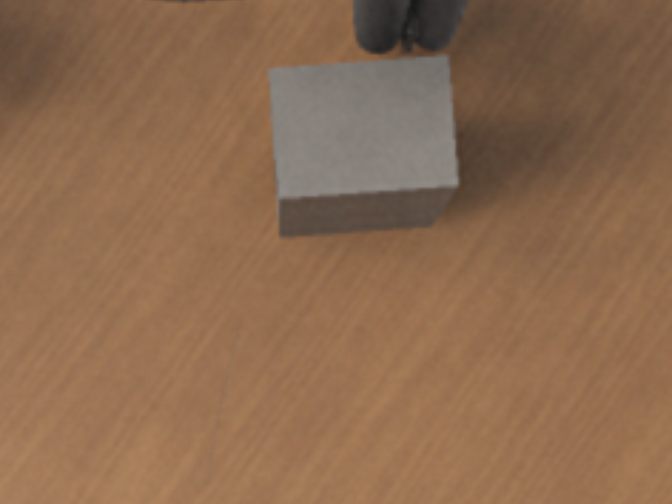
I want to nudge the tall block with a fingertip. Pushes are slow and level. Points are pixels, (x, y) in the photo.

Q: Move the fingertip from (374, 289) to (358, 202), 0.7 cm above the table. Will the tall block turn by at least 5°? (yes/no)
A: no
